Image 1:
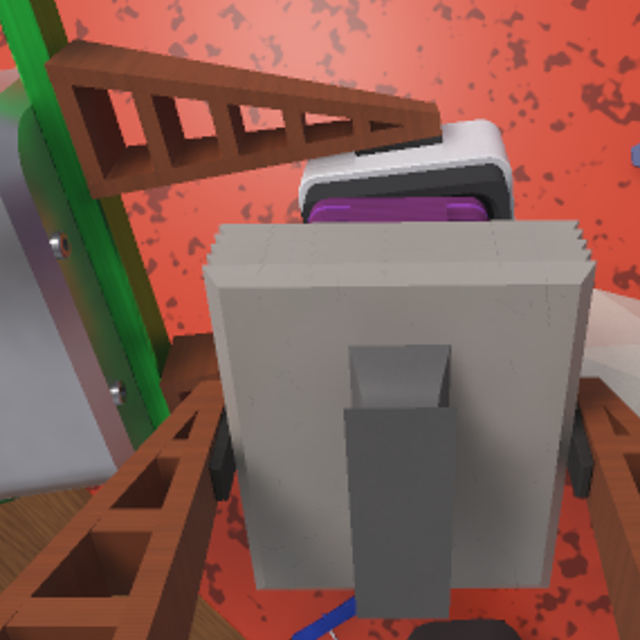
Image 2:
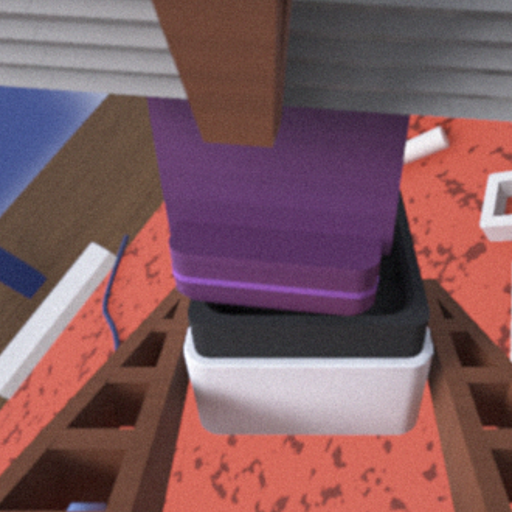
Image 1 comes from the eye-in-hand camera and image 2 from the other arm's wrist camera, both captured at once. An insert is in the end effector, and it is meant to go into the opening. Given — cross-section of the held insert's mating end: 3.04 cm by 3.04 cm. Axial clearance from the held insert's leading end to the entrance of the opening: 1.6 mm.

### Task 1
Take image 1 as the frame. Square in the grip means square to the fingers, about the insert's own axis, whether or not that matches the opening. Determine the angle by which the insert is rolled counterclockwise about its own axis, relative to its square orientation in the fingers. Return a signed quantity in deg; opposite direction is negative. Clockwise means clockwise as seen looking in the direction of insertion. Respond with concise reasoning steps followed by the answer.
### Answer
Across its tip, its midline runs from [320, 269] to [477, 267]
Square in the fingers, that would run from [320, 269] to [477, 267]
So it's rolled about 0°
=> 0

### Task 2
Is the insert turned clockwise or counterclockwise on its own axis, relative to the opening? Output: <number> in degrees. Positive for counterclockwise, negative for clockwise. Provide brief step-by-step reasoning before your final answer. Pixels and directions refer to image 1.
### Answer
Across its tip, its midline runs from [320, 269] to [477, 267]
Matched to the opening, that would run from [321, 277] to [477, 260]
So it's rolled about 7° clockwise
=> -7

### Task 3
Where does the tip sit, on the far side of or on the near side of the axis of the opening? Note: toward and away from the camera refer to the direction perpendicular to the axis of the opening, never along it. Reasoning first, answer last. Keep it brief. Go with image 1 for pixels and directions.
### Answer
Image 1: tip at [398, 268], opening at [414, 280]
Image 2: tip at [286, 245], opening at [308, 243]
Let g be the gap along the axis, d the offset away from image 1's camera, and s the offset to the right in image 1
s ≈ -2.9 mm
In image 1 it looks -2.3 mm out along the axis: 0.51 g + 0.86 d + 0.02 s = -2.3
In image 2 it looks -0.4 mm out along the axis: 0.76 g - 0.07 d + 0.65 s = -0.4
Solving: g = 1.6 mm, d = -3.6 mm
=> near side

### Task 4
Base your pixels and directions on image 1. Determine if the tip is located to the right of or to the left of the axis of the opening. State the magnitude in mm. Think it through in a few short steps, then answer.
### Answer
Tip at [398, 268], opening at [414, 280]
Gap along the axis ≈ 1.6 mm
Pushed straight in, it lands at [398, 264]
Its miss has a component of 15.5 px left
Scale that way ≈ 5.39 px/mm
Offset = 15.5 / 5.39 = 2.9 mm
=> 2.9 mm left

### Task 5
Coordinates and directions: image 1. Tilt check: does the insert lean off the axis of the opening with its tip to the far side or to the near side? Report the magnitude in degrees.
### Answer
1° to the near side
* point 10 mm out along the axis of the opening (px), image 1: [415, 310]
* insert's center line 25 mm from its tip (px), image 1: [399, 351]
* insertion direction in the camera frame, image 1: [0.02, -0.52, 0.86]
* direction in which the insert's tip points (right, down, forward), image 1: [0.01, -0.53, 0.85]
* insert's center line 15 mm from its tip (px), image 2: [285, 170]
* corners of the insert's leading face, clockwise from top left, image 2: [223, 191], [372, 203], [368, 317], [177, 298]
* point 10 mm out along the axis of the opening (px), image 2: [308, 197]
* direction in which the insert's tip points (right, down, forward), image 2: [-0.02, 0.80, 0.60]
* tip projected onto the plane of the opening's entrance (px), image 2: [286, 252]
